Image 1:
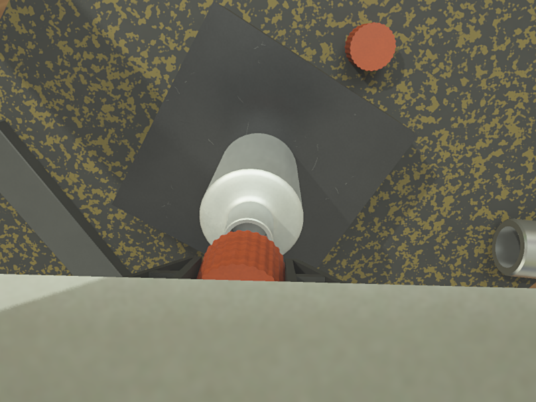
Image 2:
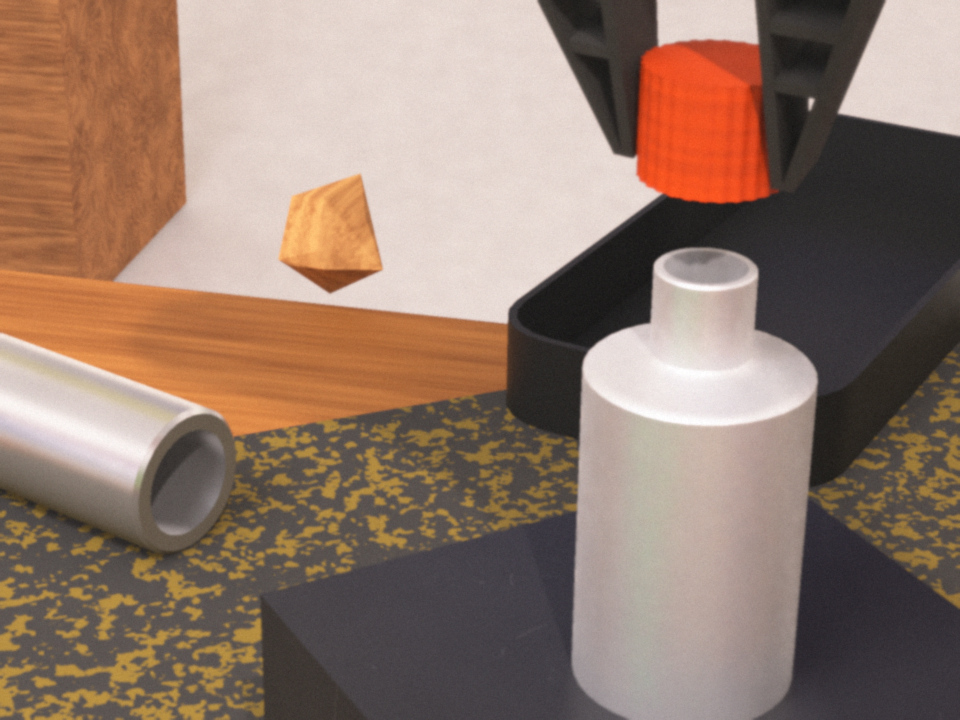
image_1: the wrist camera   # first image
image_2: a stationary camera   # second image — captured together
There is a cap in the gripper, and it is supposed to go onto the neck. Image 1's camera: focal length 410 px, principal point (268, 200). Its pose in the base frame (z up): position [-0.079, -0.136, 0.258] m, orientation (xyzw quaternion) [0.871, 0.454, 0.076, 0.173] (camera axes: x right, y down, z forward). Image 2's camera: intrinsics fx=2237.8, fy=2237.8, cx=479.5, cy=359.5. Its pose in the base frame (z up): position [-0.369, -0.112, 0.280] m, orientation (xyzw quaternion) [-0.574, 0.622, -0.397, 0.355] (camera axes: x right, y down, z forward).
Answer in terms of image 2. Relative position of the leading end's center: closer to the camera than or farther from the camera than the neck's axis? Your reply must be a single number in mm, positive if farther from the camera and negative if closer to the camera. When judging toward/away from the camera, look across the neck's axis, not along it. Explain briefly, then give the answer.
Image 2: leading end at (711, 175), neck at (706, 267)
Image 1: leading end at (243, 266), neck at (247, 241)
Let g be the gap along the axis, d the offset away from image 2's camera, and s the offset to the right in image 2
s ≈ 0.0 mm
In image 2 it looks 15.0 mm out along the axis: 0.92 g + 0.39 d = 15.0
In image 1 it looks 7.6 mm out along the axis: 0.47 g + 0.75 d + 0.47 s = 7.6
Solving: g = 16.4 mm, d = -0.1 mm
Answer: -0.1

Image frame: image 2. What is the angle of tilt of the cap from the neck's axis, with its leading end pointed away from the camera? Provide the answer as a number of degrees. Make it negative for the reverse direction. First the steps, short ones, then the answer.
If it were straight, the cap would be seen about 69° from end-on
It's seen about 69° from end-on
Its rear end leans 69 - 69 = 0°
Answer: 0
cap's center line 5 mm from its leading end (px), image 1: (242, 275)
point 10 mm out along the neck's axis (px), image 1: (245, 256)
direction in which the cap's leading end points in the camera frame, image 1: [0.02, -0.37, 0.93]
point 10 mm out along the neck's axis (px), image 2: (709, 211)
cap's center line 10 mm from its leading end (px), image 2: (715, 116)
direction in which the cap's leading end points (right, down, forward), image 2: [-0.01, 0.90, 0.43]
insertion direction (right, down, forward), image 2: [-0.01, 0.90, 0.43]
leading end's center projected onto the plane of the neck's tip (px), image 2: (706, 267)
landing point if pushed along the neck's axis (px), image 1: (247, 241)

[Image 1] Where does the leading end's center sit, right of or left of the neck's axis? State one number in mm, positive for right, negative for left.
0.0

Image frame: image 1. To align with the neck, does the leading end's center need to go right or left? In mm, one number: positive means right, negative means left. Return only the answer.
0.0

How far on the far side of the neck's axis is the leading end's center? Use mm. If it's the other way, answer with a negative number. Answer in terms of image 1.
0.0
